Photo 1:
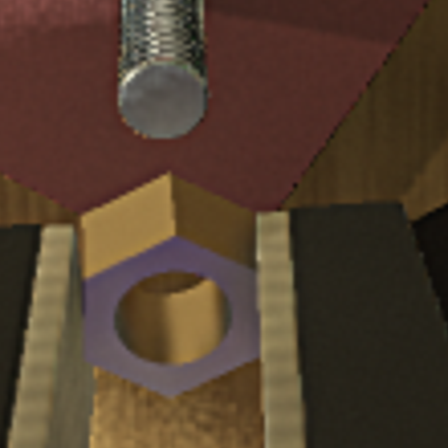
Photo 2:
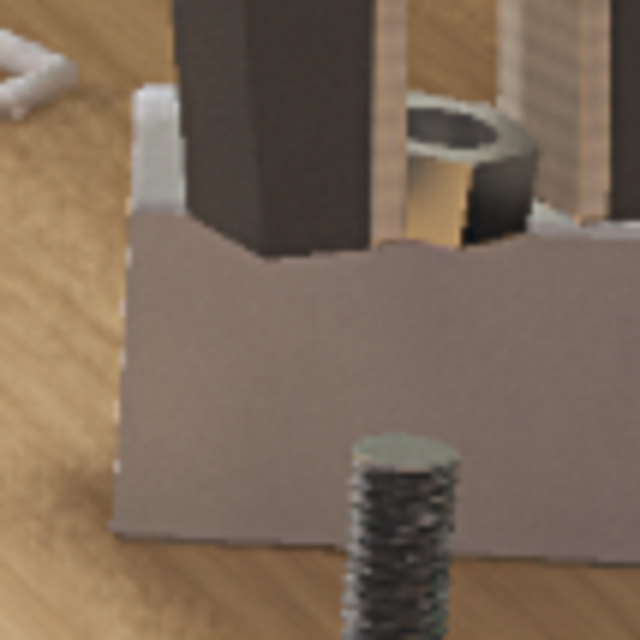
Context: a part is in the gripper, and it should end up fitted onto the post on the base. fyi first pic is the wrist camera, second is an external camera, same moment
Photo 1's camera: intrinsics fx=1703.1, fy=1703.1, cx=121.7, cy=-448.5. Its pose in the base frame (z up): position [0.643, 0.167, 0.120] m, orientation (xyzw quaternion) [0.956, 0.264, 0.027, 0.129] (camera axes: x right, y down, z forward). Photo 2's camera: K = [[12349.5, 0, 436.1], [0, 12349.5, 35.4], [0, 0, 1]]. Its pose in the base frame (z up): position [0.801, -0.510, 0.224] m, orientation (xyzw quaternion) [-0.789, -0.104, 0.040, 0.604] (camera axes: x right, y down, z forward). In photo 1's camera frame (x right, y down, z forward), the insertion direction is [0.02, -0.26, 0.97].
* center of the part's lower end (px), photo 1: [166, 250]
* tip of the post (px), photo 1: [163, 101]
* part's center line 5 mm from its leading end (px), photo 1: [172, 317]
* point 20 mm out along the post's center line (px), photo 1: [166, 318]
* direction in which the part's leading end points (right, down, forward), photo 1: [-0.05, -0.34, 0.94]
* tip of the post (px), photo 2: [405, 449]
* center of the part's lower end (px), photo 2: [427, 216]
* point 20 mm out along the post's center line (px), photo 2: [428, 94]
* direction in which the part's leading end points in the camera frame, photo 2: [-0.14, 0.94, 0.32]
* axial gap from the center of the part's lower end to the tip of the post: 13.4 mm
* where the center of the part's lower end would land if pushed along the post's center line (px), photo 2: [411, 454]
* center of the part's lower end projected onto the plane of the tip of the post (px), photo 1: [164, 112]
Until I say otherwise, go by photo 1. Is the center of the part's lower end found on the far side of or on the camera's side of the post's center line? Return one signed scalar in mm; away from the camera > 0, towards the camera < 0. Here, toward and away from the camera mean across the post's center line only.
0.8
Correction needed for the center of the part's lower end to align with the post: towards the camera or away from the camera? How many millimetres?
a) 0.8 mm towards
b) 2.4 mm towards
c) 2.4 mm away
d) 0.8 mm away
a
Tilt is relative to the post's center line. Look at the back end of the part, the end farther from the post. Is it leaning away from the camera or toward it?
Away
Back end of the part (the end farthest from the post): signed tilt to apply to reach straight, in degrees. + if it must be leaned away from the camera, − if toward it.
-4.6°
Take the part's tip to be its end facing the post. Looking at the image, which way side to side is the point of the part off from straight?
Left
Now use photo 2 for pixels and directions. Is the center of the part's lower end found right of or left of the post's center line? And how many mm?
0.4 mm right
